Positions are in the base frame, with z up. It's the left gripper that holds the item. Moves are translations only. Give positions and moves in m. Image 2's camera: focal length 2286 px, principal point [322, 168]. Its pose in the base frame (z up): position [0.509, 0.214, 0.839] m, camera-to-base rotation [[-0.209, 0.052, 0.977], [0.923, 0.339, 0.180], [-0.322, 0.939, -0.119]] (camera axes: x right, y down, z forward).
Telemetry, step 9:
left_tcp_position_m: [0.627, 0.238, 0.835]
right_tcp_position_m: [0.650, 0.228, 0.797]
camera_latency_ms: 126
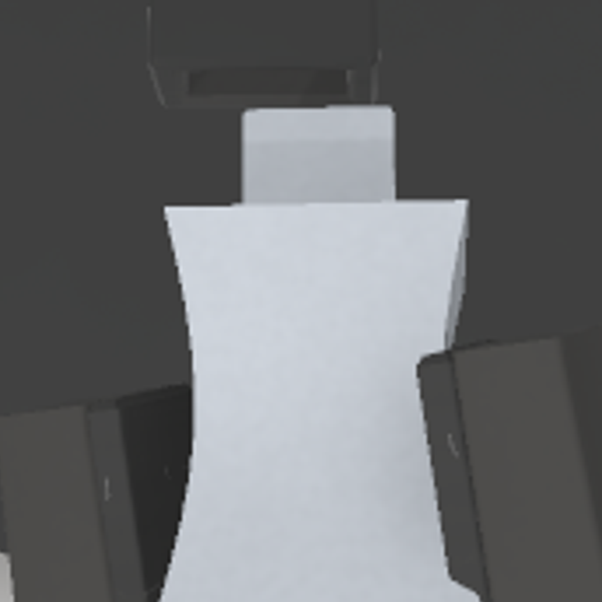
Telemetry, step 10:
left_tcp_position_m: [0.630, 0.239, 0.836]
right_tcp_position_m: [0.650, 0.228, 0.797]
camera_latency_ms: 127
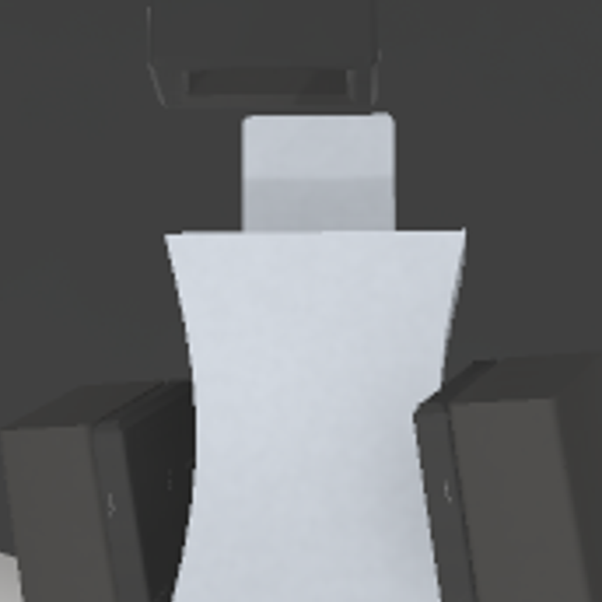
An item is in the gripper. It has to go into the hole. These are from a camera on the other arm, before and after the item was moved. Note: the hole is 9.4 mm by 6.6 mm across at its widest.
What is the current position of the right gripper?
[0.650, 0.228, 0.797]
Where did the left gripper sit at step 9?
[0.627, 0.238, 0.835]
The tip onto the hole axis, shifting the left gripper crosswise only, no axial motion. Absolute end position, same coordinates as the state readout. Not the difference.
[0.633, 0.237, 0.837]
